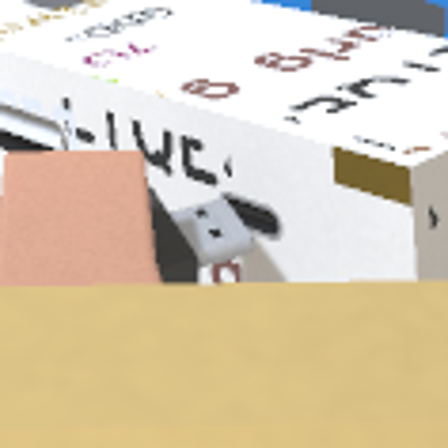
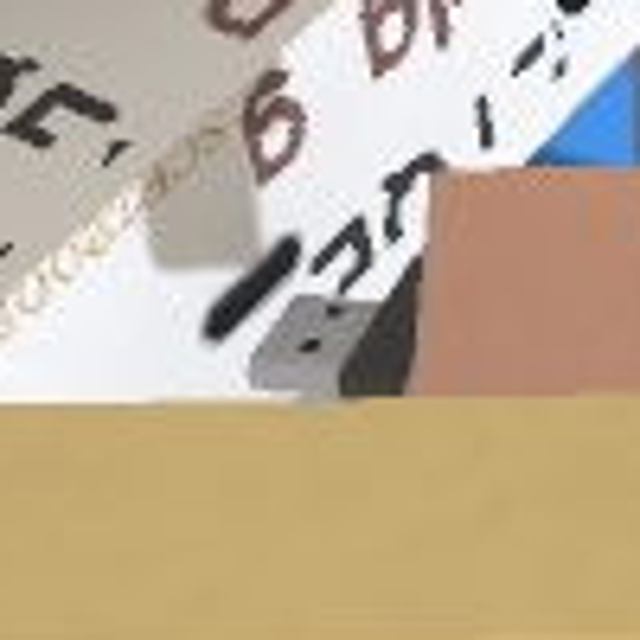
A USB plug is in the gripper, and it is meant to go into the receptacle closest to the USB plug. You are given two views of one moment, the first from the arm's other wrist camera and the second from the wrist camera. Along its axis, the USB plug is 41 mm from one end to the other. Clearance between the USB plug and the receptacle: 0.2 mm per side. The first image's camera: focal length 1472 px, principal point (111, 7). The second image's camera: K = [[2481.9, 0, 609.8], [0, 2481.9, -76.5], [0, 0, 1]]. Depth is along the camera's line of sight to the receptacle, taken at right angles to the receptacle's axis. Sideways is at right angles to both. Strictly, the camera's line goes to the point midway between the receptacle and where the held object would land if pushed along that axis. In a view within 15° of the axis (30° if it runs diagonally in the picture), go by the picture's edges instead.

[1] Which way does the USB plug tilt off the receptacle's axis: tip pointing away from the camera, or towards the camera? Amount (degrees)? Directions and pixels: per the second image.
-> towards, 9°
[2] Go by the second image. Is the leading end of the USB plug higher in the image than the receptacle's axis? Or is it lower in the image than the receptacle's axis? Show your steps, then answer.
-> Tip at (274, 340), receptacle at (253, 288)
Gap along the axis ≈ 3.4 mm
Pushed straight in, it lands at (232, 319)
Its miss has a component of 37.7 px down in the image
Scale that way ≈ 16.76 px/mm
Offset = 37.7 / 16.76 = 2.2 mm
Answer: lower
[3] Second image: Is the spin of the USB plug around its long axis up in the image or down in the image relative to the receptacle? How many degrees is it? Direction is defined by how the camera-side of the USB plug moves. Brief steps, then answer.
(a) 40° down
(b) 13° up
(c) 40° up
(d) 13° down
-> Across its tip, its midline runs from (271, 323) to (276, 358)
Matched to the receptacle, that would run from (269, 326) to (278, 354)
So it's rolled about 13° up in the image
Answer: b
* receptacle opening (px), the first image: (249, 215)
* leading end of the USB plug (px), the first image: (239, 224)
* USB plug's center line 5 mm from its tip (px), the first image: (193, 237)
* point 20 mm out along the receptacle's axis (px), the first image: (98, 284)
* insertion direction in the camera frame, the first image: [0.78, -0.25, 0.57]
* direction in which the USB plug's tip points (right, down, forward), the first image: [0.94, -0.22, 0.26]
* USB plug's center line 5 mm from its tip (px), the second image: (351, 349)
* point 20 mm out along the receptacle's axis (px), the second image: (513, 415)
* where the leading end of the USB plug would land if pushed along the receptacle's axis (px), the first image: (263, 213)
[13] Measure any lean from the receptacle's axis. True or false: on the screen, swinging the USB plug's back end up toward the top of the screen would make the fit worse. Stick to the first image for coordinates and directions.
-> True
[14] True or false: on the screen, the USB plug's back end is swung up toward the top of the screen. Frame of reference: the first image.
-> True
